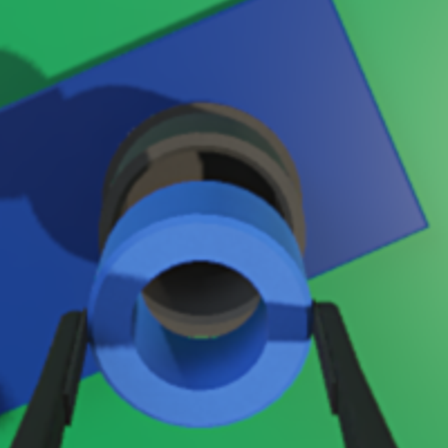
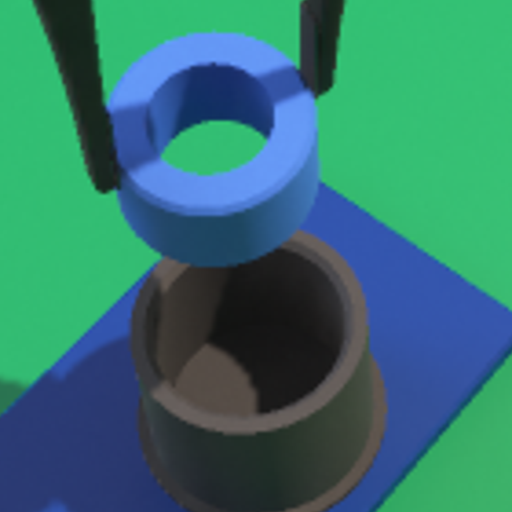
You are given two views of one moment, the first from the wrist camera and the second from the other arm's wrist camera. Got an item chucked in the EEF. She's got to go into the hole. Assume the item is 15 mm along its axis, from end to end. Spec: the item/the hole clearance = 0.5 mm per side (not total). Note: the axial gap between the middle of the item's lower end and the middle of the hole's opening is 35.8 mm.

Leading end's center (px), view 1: (201,279)
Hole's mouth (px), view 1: (202,235)
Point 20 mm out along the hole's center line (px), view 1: (202,267)
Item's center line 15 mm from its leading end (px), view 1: (200,325)
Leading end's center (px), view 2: (217,174)
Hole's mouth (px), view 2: (248,323)
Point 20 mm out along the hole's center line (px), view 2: (237,251)
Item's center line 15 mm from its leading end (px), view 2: (209,118)
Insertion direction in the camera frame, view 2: [0.04, 0.67, 0.74]
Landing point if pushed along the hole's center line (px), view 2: (239,309)
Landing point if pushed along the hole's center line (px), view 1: (201,219)
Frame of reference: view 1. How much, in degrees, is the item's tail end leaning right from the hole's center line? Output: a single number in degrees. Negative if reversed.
-0.9
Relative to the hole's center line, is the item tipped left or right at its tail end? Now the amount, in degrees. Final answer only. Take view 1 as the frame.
Left, 0.9°
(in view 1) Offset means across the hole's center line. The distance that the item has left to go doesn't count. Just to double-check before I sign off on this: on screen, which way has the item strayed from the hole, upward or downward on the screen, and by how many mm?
Upward, 2.8 mm
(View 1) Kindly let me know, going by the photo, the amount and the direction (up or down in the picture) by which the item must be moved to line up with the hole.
Down, 2.8 mm
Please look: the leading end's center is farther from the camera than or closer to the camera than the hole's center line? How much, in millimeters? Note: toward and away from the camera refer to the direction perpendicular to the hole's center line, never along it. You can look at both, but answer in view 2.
Farther, 2.6 mm
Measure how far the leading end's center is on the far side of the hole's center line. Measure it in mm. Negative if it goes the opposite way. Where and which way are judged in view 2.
2.6
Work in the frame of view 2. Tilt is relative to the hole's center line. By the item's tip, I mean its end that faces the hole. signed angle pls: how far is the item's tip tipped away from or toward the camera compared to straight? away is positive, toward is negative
+5.3°
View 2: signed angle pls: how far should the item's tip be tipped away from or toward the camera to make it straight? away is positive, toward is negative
-5.3°
